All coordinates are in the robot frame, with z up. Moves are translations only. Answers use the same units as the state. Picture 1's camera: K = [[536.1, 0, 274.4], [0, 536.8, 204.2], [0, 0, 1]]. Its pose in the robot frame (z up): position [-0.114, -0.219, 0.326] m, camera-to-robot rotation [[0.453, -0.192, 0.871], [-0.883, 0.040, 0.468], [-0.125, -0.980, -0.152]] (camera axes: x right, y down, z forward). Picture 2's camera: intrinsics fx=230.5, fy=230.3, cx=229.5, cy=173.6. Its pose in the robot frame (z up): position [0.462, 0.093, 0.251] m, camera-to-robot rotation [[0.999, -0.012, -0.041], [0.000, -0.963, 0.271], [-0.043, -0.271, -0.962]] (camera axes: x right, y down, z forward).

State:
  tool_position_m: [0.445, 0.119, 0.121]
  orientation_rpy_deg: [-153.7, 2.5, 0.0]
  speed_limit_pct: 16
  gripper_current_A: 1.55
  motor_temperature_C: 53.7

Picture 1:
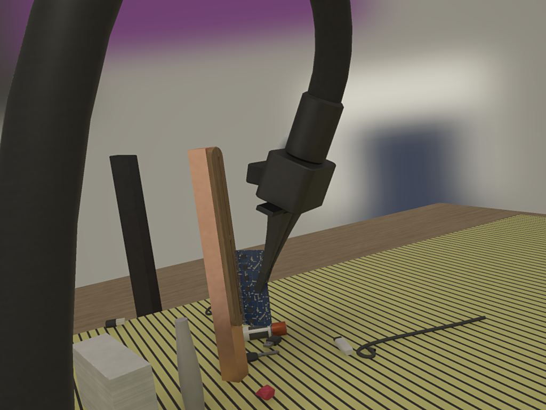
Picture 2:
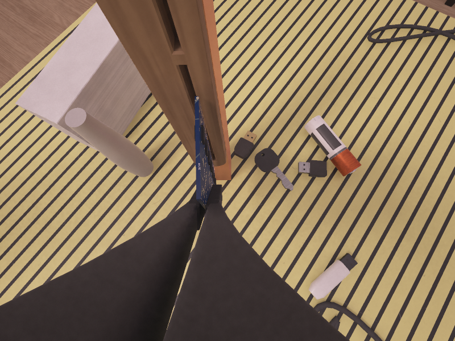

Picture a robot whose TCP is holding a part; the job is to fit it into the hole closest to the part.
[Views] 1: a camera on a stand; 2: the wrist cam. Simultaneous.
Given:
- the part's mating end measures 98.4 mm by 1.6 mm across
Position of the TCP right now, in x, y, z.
[0.445, 0.119, 0.121]
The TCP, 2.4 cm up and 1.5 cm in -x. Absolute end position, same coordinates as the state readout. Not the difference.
[0.430, 0.119, 0.145]
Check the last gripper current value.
1.55 A
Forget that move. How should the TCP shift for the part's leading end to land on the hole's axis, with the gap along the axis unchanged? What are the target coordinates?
[0.445, 0.119, 0.134]
